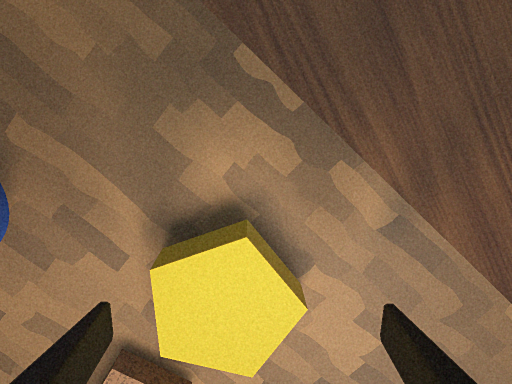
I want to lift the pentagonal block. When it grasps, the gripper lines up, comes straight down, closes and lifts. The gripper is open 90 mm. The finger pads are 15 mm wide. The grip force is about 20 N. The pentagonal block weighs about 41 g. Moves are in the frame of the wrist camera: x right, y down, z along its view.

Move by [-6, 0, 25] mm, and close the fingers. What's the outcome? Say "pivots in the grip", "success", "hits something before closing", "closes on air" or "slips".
success

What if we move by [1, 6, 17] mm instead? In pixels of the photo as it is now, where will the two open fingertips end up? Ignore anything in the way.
[134, 318] and [369, 320]

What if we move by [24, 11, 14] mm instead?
[193, 335] and [432, 336]
